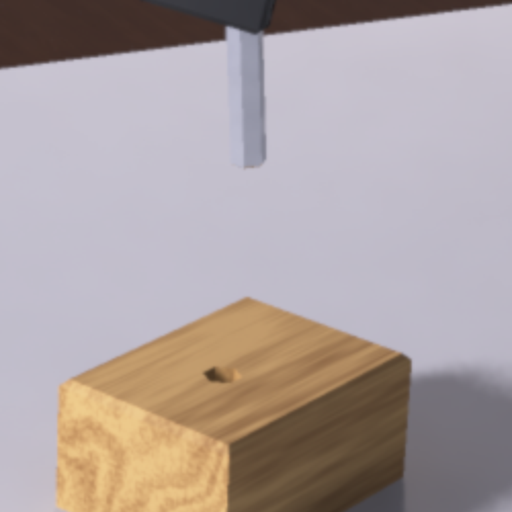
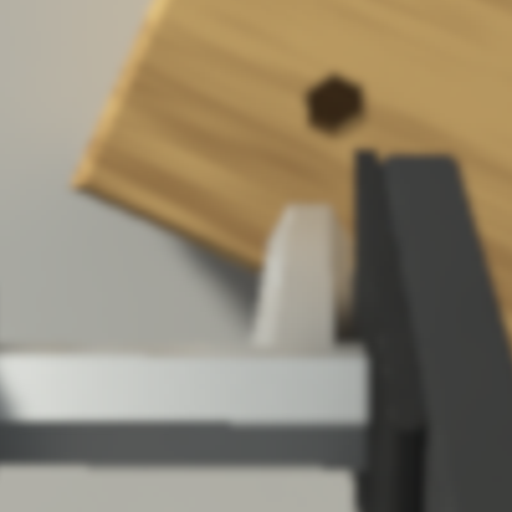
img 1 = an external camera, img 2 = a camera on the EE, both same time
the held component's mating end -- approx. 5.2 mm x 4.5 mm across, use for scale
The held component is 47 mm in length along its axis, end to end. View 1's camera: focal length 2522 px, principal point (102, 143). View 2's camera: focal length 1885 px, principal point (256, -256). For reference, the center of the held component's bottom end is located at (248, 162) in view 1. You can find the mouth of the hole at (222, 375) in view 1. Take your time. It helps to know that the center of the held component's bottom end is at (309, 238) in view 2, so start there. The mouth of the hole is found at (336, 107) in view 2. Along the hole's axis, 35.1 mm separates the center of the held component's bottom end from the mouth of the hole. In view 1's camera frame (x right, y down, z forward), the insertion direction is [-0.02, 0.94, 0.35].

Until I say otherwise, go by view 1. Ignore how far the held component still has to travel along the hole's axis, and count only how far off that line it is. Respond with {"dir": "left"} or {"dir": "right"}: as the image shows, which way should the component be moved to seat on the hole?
{"dir": "left"}
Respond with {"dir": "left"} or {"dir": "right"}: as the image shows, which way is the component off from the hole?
{"dir": "right"}
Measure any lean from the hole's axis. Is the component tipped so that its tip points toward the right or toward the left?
Its tip points toward the right.
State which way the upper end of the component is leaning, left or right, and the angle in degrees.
Left, 4 degrees
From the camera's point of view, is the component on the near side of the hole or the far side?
The near side.
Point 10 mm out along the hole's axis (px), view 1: (225, 313)
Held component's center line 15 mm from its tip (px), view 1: (245, 62)
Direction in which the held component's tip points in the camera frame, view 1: [0.05, 0.93, 0.36]
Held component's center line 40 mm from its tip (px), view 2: (304, 380)
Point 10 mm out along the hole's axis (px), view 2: (341, 126)
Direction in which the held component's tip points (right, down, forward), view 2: [0.03, 0.10, 0.99]
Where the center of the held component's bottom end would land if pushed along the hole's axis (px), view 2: (297, 145)
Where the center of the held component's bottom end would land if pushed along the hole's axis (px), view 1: (238, 387)
